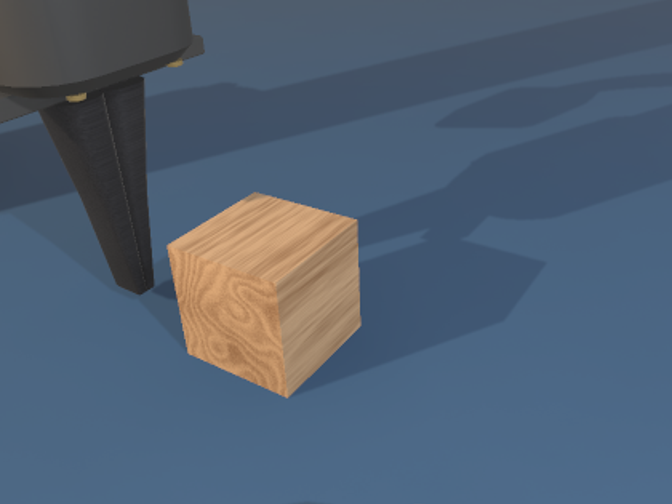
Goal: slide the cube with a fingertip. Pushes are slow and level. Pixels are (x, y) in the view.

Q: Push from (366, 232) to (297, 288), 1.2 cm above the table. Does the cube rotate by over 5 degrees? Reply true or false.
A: false
